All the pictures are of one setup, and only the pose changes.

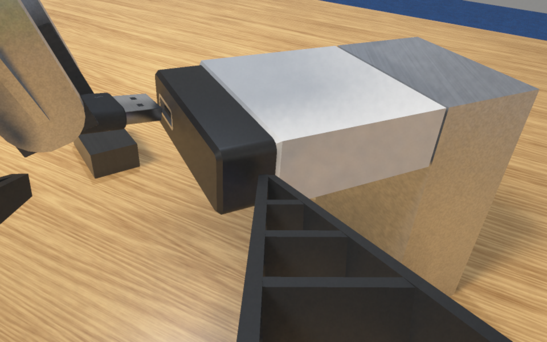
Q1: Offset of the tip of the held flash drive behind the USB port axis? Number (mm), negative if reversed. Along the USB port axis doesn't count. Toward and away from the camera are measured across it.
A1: 5

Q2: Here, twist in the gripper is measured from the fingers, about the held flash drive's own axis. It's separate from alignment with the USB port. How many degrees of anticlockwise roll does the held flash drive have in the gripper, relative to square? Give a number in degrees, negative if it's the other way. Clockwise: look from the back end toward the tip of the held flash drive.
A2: 2

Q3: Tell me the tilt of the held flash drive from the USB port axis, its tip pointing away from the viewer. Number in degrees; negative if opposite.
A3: 13
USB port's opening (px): (165, 111)
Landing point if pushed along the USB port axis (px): (161, 105)
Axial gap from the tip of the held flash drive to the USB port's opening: 2 mm

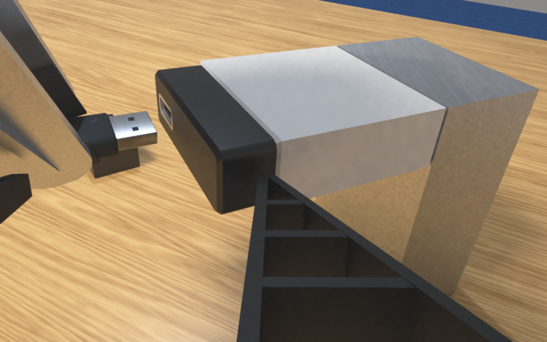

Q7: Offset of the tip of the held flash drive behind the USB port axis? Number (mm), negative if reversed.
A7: 2

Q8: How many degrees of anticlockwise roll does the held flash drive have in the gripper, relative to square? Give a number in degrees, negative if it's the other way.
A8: 20

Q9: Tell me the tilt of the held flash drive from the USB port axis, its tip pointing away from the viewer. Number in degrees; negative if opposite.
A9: 0
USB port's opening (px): (165, 111)
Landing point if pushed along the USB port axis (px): (166, 124)
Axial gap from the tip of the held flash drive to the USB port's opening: 5 mm

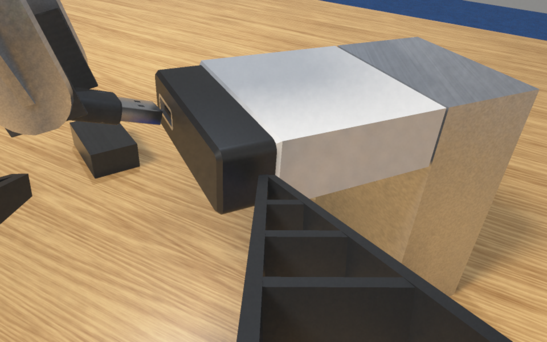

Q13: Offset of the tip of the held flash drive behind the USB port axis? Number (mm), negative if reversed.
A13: 0

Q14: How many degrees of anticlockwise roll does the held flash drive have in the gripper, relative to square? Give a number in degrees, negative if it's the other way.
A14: 14

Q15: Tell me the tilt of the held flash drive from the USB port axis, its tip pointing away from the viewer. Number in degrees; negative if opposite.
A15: 5
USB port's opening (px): (165, 111)
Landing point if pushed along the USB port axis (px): (165, 111)
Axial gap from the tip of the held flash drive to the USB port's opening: 3 mm

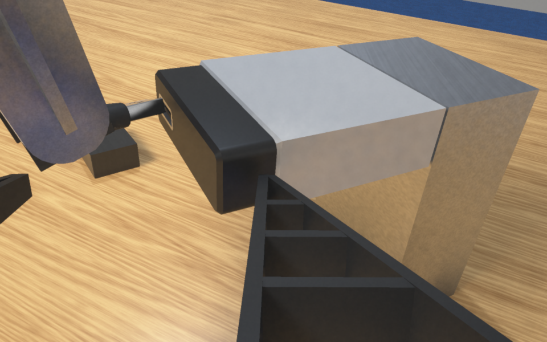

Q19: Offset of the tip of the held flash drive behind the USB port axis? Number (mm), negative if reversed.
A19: -1

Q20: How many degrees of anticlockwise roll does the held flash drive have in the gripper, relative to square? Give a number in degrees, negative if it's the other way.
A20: 23

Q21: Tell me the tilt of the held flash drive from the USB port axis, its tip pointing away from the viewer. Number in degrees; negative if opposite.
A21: 15
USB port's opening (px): (165, 111)
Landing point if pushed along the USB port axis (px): (165, 104)
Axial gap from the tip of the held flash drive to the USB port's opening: 3 mm
